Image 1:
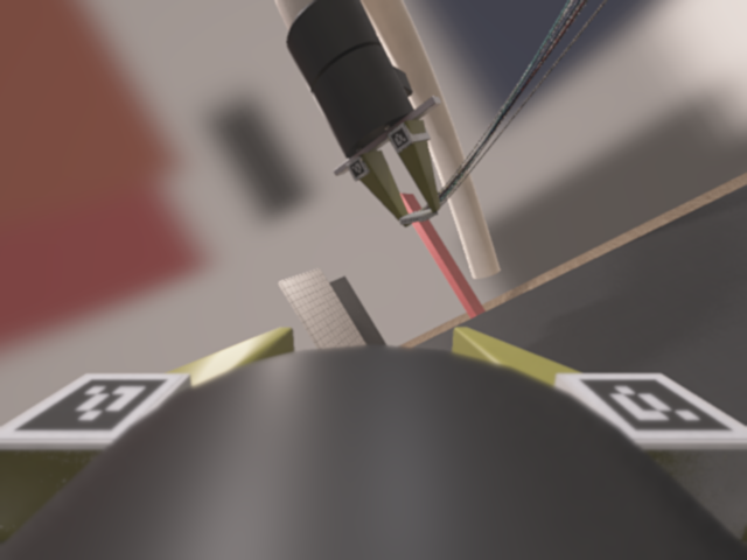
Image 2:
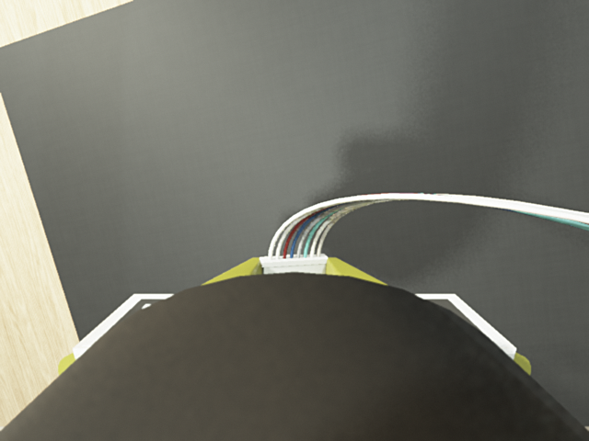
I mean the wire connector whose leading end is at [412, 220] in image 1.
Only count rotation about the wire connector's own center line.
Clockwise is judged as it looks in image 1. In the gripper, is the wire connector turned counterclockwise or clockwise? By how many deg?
clockwise, 16°
